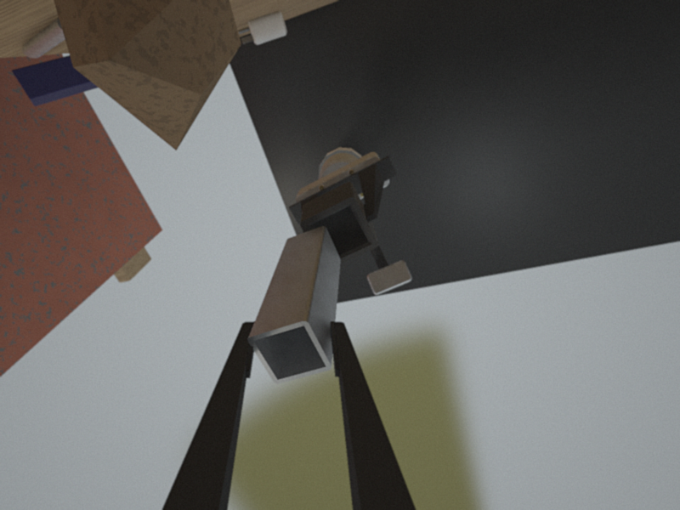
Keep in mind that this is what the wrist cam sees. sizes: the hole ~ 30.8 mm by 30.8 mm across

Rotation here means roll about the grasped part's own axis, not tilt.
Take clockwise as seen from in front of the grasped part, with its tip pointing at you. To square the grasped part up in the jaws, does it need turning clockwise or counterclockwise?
counterclockwise
